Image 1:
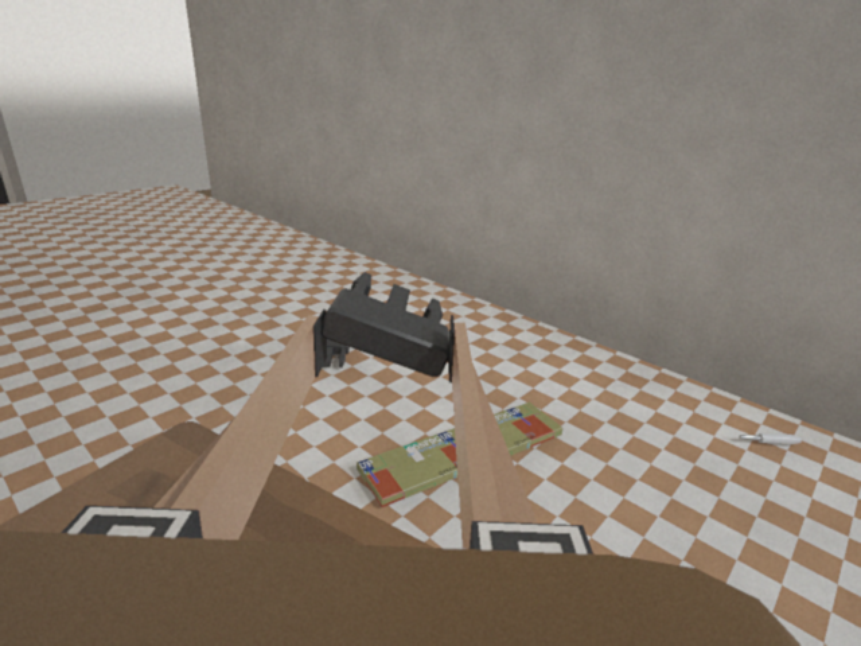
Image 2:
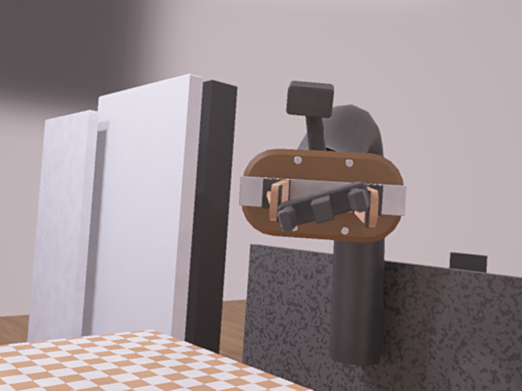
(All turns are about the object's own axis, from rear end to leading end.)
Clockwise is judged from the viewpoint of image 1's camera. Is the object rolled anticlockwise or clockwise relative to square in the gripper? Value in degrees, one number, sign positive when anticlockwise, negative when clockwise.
-19
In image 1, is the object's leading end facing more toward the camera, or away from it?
away
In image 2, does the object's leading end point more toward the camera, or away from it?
toward
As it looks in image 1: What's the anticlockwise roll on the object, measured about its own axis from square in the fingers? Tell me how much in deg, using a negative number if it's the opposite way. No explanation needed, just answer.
-19
